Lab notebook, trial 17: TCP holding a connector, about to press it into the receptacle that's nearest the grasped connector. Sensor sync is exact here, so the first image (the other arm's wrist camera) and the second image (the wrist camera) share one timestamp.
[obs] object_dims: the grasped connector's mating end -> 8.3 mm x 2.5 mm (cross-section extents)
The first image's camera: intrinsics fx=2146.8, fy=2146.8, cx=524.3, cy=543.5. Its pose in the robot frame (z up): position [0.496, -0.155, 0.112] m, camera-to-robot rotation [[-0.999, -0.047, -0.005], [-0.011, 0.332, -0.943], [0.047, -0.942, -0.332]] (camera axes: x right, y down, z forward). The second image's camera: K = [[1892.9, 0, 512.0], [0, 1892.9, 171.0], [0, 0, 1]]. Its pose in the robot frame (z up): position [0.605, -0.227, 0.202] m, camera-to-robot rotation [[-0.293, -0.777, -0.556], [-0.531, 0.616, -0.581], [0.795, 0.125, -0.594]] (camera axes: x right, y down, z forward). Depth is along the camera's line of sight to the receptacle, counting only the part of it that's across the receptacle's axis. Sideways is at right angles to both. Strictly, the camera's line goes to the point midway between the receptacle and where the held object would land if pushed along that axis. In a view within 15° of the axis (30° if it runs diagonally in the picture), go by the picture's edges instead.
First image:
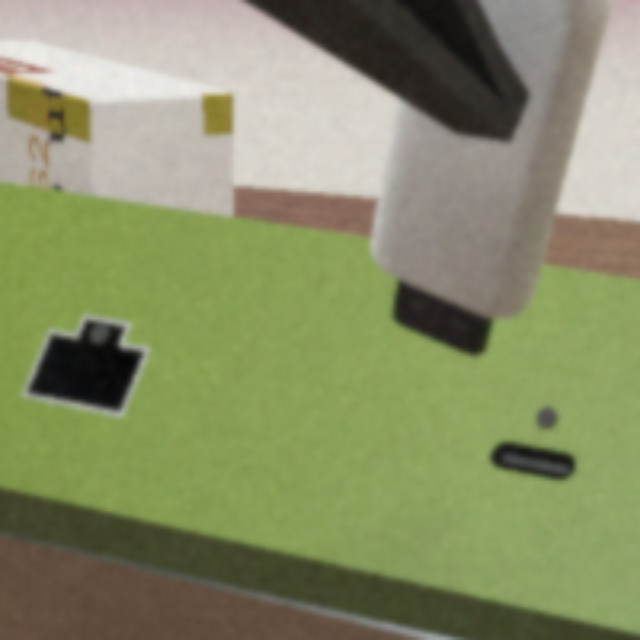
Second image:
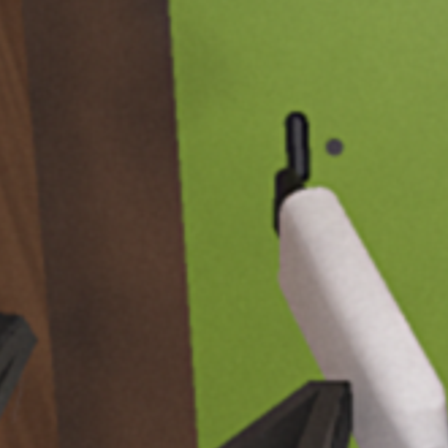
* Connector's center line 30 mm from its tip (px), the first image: [501, 50]
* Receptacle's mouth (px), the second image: [297, 147]
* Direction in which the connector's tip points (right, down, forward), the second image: [-0.39, -0.56, 0.73]
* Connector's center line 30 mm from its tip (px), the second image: [385, 390]
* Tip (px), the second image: [284, 199]
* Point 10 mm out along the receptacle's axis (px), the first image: [494, 415]
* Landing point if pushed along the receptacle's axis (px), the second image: [308, 146]
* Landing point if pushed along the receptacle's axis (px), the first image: [536, 448]
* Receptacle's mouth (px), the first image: [532, 460]
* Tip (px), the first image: [438, 332]
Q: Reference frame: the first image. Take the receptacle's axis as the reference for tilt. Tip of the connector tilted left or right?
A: Left
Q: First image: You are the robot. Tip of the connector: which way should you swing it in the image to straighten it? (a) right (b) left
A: a
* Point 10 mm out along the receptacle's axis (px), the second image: [288, 168]
